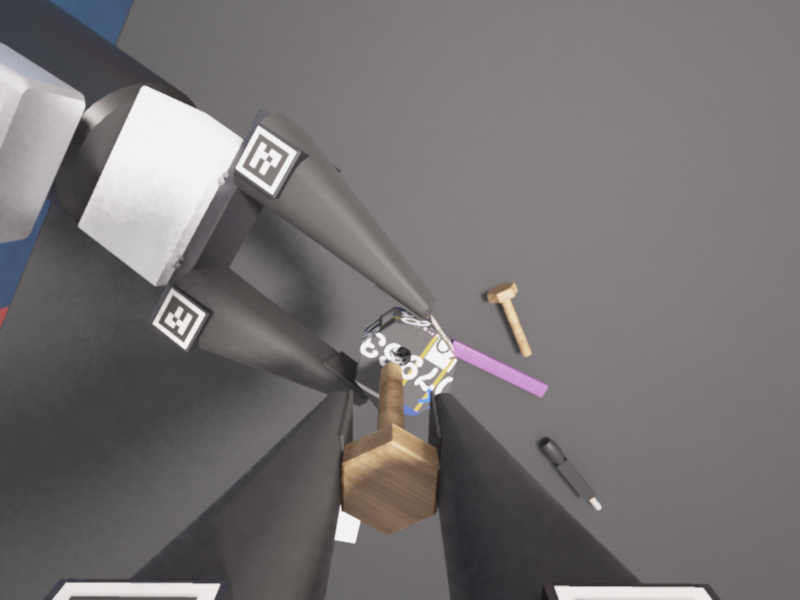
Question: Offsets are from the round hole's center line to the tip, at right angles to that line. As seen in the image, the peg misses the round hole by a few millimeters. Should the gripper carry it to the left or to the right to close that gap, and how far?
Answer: To the right, 2.9 mm

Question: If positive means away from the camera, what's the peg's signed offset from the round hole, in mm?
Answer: +1.9 mm

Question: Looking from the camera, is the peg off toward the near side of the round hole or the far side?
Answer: Far side
